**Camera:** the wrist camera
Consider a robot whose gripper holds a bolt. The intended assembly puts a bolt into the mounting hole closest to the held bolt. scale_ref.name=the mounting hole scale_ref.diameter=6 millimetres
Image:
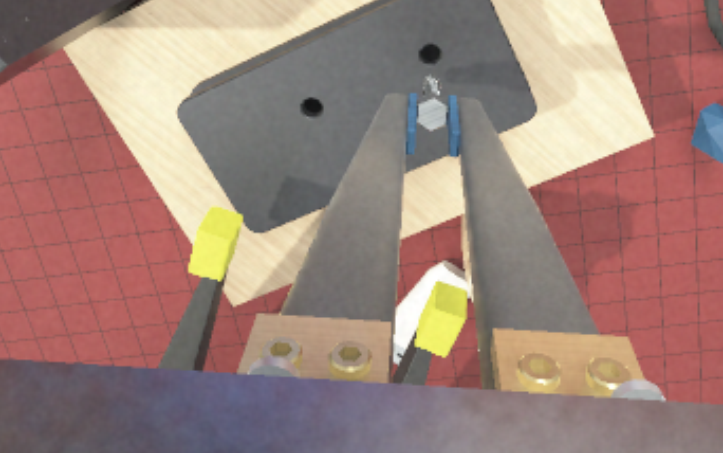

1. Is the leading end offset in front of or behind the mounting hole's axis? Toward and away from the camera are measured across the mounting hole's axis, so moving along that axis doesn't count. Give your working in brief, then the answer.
Leading end at [431, 83], mounting hole at [430, 55]
Gap along the axis ≈ 7.0 mm
Pushed straight in, it lands at [431, 74]
Its miss has a component of 19.6 px away from the viewer
Scale that way ≈ 3.35 px/mm
Offset = 19.6 / 3.35 = 5.9 mm
=> behind

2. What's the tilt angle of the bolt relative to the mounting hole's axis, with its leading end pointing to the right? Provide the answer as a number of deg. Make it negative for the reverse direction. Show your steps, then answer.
Leading end at [431, 83]
20 mm back along its center line: [432, 110]
If it were straight, that would be at [431, 110]
The difference has a component of 0.5 px to the right
At about 4.01 px/mm, that's 0.5 / 4.01 = 0.1 mm
Its tail end leans asin(0.1 / 20) = 0° that way
=> 0

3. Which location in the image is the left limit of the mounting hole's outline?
[419, 55]

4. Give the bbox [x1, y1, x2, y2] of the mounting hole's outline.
[419, 45, 441, 65]

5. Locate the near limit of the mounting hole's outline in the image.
[430, 45]

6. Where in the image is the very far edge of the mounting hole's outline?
[430, 65]

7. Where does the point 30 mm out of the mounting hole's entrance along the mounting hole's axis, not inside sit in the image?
[430, 92]

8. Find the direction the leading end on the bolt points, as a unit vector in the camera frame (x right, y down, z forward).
[0.03, -0.33, 0.94]
